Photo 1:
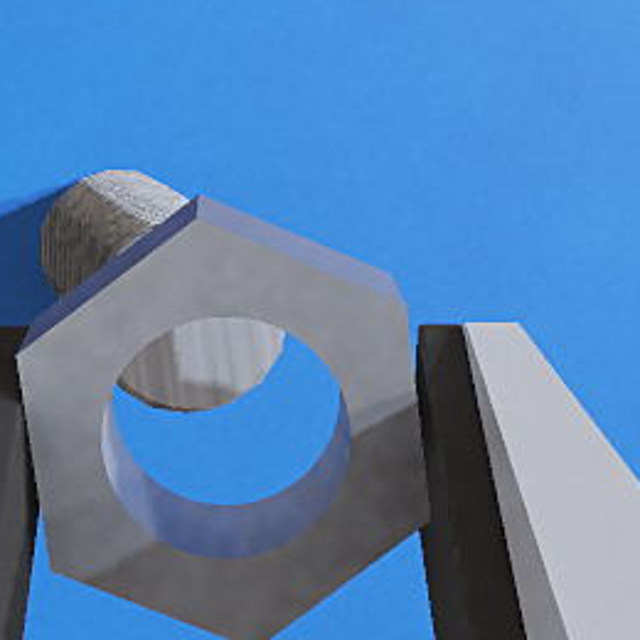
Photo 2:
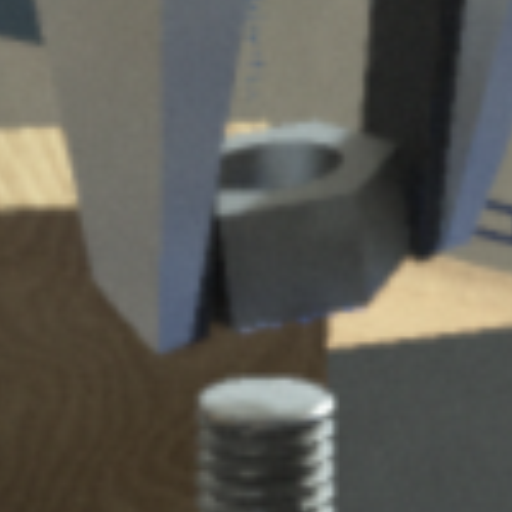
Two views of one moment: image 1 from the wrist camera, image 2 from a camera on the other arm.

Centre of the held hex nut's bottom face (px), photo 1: [226, 395]
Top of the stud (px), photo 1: [191, 317]
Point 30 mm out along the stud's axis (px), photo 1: [292, 413]
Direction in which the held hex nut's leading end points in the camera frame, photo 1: [-0.07, -0.21, 0.97]
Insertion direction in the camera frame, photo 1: [-0.23, -0.18, 0.96]
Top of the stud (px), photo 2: [265, 397]
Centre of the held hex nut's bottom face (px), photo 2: [284, 279]
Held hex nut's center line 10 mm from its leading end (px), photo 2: [269, 168]
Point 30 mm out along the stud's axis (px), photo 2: [267, 54]
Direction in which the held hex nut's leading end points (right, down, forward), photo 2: [0.11, 0.95, 0.29]
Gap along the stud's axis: 11 mm
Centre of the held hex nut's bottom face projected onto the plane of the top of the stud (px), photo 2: [283, 405]
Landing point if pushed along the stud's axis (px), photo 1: [194, 361]

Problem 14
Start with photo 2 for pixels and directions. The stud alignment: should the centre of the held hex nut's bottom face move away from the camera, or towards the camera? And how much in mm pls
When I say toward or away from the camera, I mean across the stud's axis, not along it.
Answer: 2 mm away

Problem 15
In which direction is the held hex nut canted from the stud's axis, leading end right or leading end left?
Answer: Right

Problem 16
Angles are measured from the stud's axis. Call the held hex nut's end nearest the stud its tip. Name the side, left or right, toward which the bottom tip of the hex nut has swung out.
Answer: right

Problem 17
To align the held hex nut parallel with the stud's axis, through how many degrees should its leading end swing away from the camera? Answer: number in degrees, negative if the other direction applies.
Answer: -7

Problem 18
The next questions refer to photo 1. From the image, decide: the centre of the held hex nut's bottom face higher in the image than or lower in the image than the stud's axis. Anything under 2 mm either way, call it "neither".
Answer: Lower

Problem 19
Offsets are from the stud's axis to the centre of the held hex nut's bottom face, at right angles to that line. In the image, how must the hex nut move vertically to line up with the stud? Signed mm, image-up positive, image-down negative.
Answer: +3 mm
